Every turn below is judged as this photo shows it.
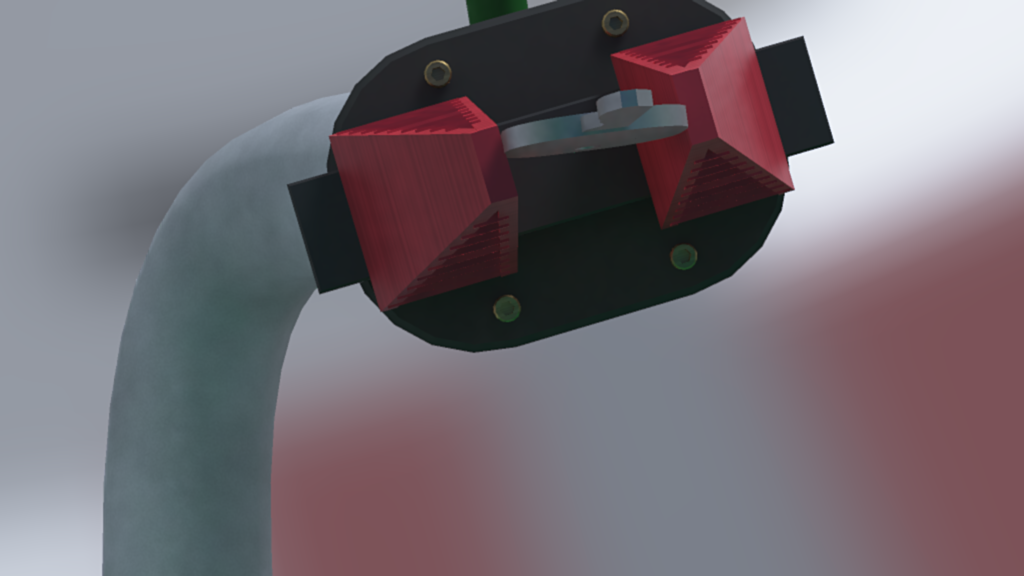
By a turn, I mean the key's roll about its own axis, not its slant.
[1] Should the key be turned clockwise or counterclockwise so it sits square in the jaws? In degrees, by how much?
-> Counterclockwise, 9°
